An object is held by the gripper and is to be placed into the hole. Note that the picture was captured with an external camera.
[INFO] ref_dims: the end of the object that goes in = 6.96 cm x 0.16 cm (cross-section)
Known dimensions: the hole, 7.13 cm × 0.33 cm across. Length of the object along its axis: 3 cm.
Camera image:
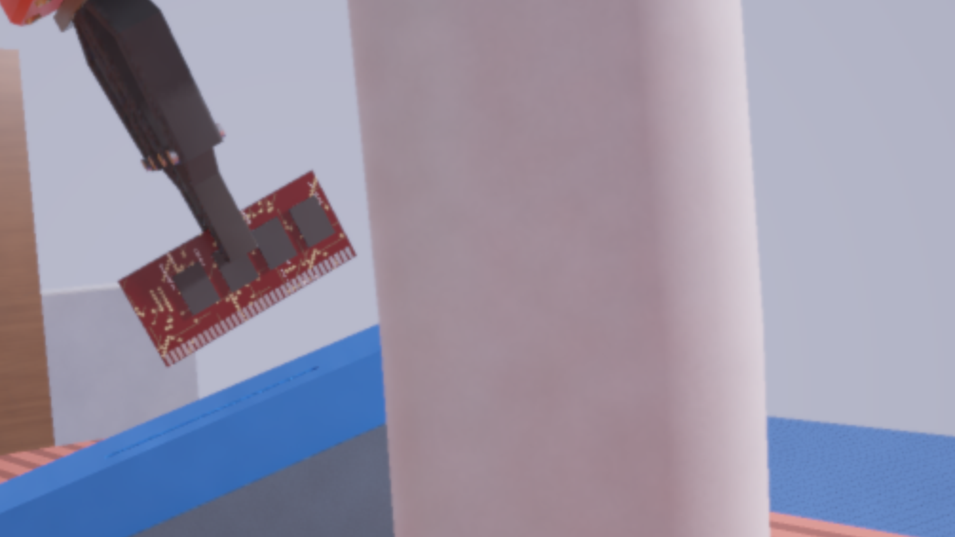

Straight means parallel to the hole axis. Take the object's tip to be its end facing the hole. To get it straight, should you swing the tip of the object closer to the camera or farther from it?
closer
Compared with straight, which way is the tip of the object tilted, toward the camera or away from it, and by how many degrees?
Away from the camera, 2°
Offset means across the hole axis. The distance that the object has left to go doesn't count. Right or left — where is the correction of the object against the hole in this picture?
Left
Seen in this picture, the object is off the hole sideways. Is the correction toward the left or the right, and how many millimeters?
Toward the left, 25 mm
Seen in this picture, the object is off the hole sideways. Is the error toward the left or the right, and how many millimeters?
Toward the right, 25 mm
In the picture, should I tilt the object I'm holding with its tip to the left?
Yes
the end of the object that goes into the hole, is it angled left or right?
right
